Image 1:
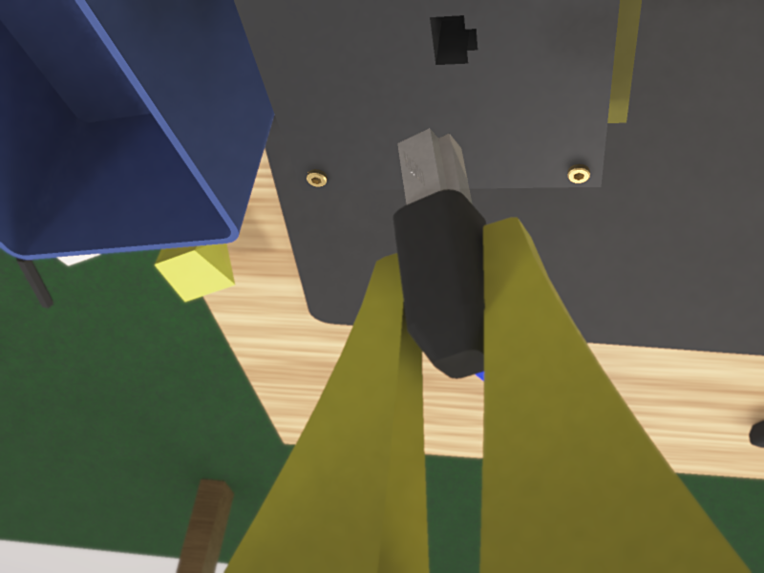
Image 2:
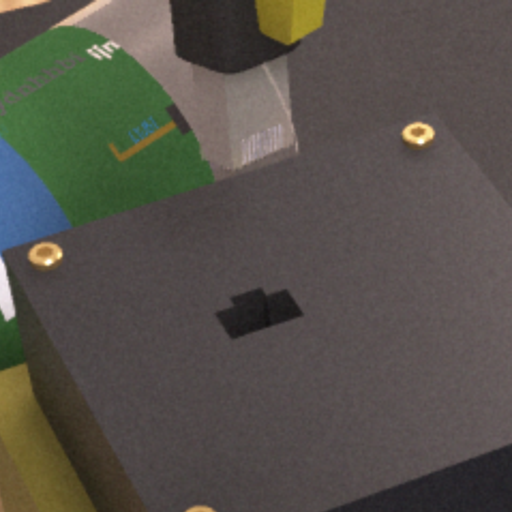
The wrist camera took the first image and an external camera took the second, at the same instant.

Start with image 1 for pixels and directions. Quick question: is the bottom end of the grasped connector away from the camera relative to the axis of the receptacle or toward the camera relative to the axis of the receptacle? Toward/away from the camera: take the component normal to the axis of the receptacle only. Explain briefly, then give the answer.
Image 1: leading end at (428, 152), receptacle at (449, 41)
Image 2: leading end at (247, 152), receptacle at (259, 314)
Let g be the gap along the axis, d the offset away from image 1's camera, and s the offset to the right in image 1
s ≈ -1.3 mm
In image 1 it looks 19.7 mm out along the axis: 0.61 g + 0.79 d + 0.01 s = 19.7
In image 2 it looks 1.2 mm across the axis (right is positive): 0.99 d - 0.12 s = 1.2
Solving: g = 31.0 mm, d = 1.1 mm
Answer: Away

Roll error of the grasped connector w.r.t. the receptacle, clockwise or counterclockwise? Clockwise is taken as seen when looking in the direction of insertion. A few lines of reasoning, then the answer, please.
Across its leading end, its midline runs from (407, 161) to (449, 142)
Matched to the receptacle, that would run from (404, 156) to (452, 147)
So it's rolled about 21° counterclockwise
Answer: Counterclockwise

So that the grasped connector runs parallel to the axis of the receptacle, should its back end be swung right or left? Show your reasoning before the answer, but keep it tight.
Leading end at (428, 152)
30 mm back along its center line: (452, 292)
If it were straight, that would be at (411, 285)
The difference has a component of 41.8 px right
At about 6.14 px/mm, that's 41.8 / 6.14 = 6.8 mm
Its back end leans asin(6.8 / 30) = 13° that way, so its leading end points left
Answer: Left

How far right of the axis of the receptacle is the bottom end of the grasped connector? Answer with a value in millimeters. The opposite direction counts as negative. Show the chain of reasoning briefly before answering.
Leading end at (428, 152), receptacle at (449, 41)
Gap along the axis ≈ 30.8 mm
Pushed straight in, it lands at (442, 44)
Its miss has a component of 6.6 px left
Scale that way ≈ 4.87 px/mm
Offset = 6.6 / 4.87 = 1.4 mm
Answer: -1.4

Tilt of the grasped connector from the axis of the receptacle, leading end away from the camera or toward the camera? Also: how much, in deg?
3 degrees toward
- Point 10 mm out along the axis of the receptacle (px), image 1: (445, 73)
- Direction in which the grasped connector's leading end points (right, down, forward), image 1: [-0.09, -0.85, 0.51]
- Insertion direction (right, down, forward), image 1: [0.13, -0.82, 0.56]
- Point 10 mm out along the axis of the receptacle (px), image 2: (252, 262)
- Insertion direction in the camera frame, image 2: [0.04, 0.66, 0.75]
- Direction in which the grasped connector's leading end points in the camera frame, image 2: [0.04, 0.82, 0.57]
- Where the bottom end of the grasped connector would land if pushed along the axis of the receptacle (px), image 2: (267, 318)

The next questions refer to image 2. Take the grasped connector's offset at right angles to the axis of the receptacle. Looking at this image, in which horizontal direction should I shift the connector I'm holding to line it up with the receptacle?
To the left.

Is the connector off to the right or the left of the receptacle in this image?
The right
